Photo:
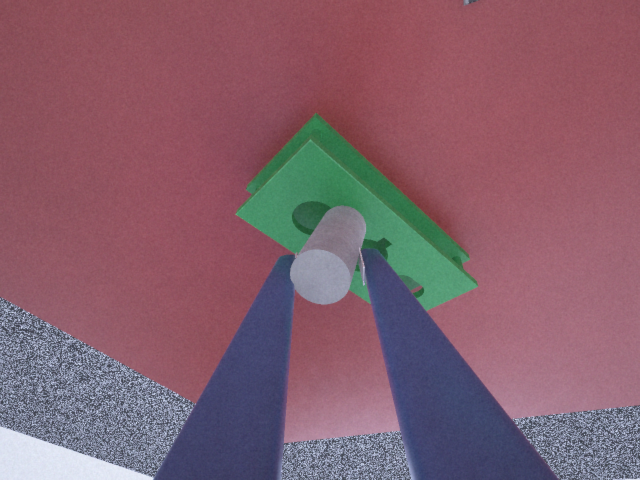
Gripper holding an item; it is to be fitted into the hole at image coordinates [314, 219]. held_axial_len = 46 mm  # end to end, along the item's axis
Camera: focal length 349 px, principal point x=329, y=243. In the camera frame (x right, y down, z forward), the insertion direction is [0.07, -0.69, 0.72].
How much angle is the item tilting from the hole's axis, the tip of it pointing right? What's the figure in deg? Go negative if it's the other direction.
9
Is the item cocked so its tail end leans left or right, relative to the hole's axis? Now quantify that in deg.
Left, 9°
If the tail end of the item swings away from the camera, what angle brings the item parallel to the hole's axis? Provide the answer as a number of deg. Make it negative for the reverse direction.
20
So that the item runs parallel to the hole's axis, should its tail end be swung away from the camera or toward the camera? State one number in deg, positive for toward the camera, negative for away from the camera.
-20
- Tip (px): x=343, y=227
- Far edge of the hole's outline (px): x=313, y=235
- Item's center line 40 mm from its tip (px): x=324, y=268
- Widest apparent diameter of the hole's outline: 45 px
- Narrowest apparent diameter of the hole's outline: 34 px
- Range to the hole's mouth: 15.8 cm
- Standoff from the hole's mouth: 4.4 mm
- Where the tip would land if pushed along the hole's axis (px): x=343, y=220
